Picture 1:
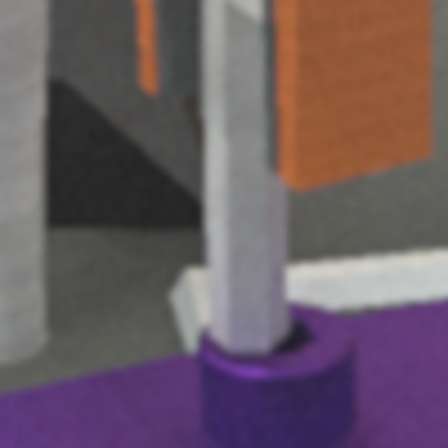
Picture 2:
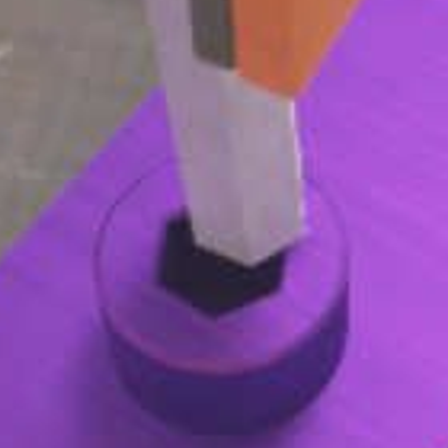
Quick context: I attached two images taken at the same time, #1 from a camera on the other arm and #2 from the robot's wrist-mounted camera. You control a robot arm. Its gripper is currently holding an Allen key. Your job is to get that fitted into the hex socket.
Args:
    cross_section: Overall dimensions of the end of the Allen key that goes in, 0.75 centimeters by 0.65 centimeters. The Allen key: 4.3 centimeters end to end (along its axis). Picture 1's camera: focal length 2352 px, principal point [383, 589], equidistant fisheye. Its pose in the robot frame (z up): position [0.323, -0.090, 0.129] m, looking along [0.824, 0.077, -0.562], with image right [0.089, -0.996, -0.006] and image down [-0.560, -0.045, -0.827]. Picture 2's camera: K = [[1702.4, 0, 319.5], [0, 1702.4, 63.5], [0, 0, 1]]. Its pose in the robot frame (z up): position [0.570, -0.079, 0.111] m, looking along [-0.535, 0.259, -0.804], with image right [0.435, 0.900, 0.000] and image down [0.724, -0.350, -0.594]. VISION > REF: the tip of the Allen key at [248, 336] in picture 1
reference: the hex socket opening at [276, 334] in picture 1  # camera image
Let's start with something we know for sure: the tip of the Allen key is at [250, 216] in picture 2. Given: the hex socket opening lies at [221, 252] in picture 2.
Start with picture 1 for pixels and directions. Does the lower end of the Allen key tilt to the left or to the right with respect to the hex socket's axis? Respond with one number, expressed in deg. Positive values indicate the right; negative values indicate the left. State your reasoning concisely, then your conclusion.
Lower end at [248, 336]
30 mm back along its center line: [245, 52]
If it were straight, that would be at [237, 44]
The difference has a component of 7.8 px to the right
At about 11.15 px/mm, that's 7.8 / 11.15 = 0.7 mm
Its top leans asin(0.7 / 30) = 1° that way, so its lower end points to the left
=> -1

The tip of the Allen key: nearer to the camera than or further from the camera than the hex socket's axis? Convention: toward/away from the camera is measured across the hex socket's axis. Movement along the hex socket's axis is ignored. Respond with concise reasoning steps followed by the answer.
Picture 1: lower end at [248, 336], hex socket at [276, 334]
Picture 2: lower end at [250, 216], hex socket at [221, 252]
Let g be the gap along the axis, d the offset away from picture 1's camera, and s the offset to the right in picture 1
s ≈ -2.7 mm
In picture 1 it looks -0.1 mm out along the axis: 0.88 g + 0.47 d = -0.1
In picture 2 it looks 2.0 mm out along the axis: 0.5 g - 0.76 d - 0.4 s = 2.0
Solving: g = 0.4 mm, d = -1.0 mm
=> Nearer

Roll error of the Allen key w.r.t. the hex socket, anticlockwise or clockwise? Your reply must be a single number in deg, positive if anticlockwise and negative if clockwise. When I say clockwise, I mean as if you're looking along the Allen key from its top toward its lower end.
8

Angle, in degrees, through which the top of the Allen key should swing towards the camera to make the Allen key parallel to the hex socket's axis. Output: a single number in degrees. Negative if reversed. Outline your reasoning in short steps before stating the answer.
If it were straight, the Allen key would be seen about 62° from end-on
It's seen about 58° from end-on
Its top leans 62 - 58 = 4° nearer to the camera, so its lower end points further from the camera
=> -4

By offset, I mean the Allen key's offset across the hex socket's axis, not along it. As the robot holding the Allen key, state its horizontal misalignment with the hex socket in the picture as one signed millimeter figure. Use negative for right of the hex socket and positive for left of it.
+2.7 mm

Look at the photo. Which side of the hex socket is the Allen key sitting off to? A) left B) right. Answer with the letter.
A
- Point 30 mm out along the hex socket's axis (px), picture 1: [267, 43]
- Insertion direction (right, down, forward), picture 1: [0.01, 0.83, 0.56]
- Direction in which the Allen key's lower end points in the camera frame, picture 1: [-0.02, 0.79, 0.61]
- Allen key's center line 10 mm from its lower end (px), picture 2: [234, 117]
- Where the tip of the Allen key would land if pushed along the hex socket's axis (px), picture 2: [250, 220]
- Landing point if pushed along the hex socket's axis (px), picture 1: [248, 340]

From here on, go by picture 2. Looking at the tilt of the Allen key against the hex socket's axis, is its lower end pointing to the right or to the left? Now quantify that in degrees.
Right, 3°

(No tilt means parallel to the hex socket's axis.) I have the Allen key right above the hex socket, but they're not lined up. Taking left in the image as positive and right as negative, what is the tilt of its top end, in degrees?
3°
